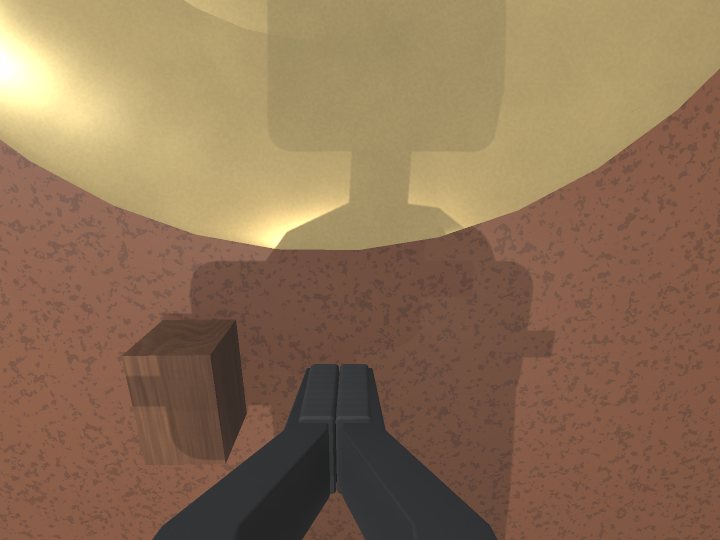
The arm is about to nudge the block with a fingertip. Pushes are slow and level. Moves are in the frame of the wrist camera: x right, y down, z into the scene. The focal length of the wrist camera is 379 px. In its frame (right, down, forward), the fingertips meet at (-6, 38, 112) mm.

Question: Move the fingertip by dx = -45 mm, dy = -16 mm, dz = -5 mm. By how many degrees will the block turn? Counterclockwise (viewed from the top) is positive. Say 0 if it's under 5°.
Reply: 42

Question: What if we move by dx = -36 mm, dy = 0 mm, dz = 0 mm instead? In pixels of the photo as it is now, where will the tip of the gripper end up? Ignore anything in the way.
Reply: (217, 397)

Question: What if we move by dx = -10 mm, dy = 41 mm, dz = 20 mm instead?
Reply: (315, 495)

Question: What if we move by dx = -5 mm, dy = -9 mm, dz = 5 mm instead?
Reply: (326, 362)

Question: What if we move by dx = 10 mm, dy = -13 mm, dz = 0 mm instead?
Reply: (372, 352)

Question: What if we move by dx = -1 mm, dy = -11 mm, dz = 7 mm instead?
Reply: (339, 353)

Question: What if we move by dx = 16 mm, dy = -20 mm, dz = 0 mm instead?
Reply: (396, 330)
